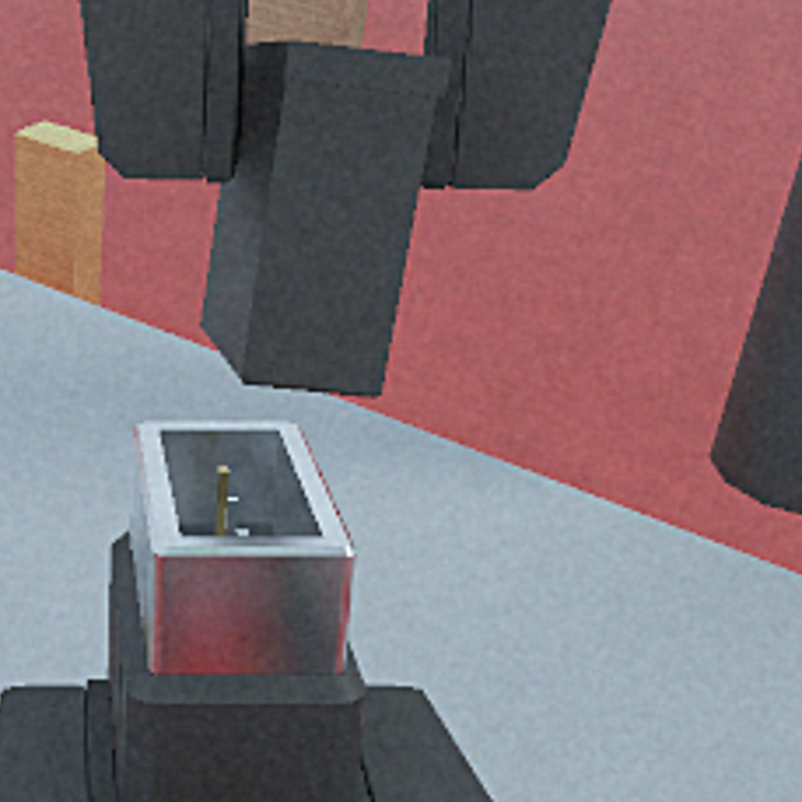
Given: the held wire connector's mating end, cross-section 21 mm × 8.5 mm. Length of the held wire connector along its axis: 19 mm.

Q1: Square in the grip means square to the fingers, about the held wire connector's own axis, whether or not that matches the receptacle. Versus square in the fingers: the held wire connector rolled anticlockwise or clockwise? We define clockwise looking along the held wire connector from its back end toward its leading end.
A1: anticlockwise
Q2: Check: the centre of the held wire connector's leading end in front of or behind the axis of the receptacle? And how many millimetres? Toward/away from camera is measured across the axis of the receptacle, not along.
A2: in front, 1 mm
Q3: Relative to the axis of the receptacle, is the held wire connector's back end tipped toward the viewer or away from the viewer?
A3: away
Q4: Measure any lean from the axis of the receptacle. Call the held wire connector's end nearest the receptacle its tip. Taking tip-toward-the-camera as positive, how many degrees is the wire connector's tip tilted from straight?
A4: 7 degrees
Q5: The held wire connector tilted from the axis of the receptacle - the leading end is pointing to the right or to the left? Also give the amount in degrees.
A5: left, 5°
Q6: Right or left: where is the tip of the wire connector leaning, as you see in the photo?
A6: left
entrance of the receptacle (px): [234, 478]
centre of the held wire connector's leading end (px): [281, 362]
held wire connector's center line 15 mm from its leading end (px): [320, 121]
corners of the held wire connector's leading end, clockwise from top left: [199, 330], [316, 343], [380, 400], [239, 385]
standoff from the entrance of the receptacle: 9 mm
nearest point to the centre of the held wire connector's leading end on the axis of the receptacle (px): [241, 356]
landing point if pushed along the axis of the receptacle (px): [273, 485]
